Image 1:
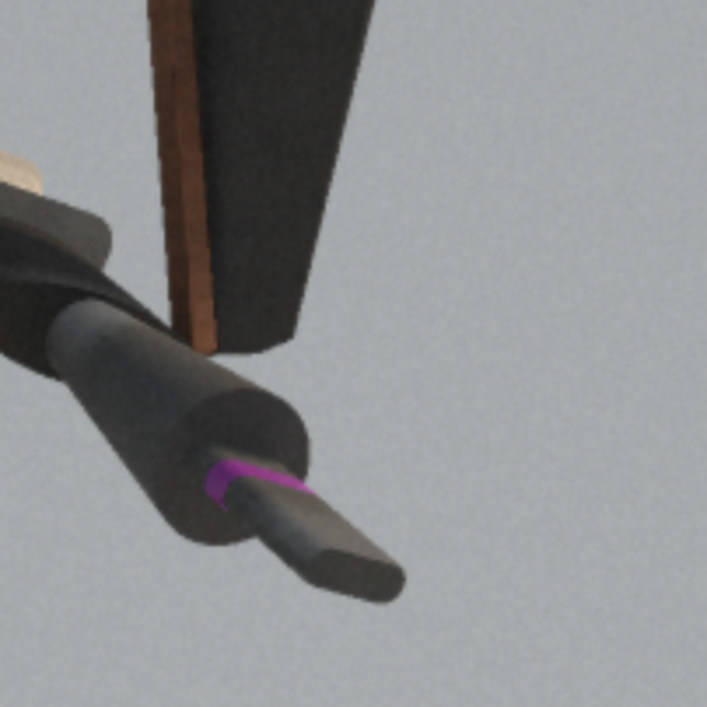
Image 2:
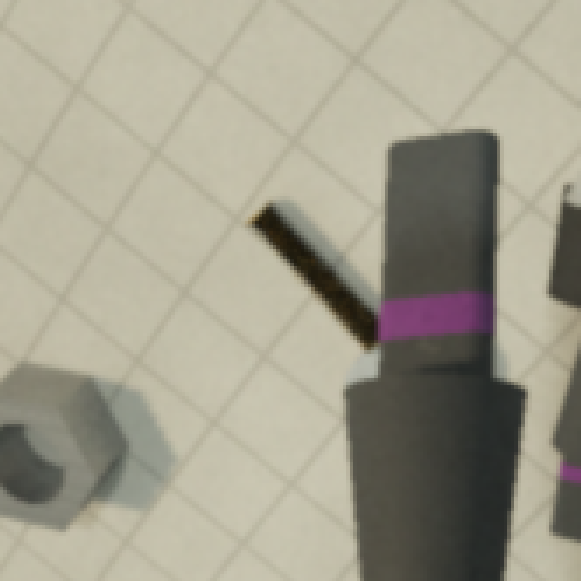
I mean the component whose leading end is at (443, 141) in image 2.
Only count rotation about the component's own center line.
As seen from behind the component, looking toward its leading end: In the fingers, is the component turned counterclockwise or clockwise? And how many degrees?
18° counterclockwise

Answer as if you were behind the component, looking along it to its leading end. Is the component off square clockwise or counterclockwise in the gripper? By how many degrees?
18° counterclockwise

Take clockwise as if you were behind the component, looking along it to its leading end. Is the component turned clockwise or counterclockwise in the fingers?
Counterclockwise

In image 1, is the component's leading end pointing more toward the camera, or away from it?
Toward

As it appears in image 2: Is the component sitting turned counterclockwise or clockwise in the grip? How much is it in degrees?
18° counterclockwise
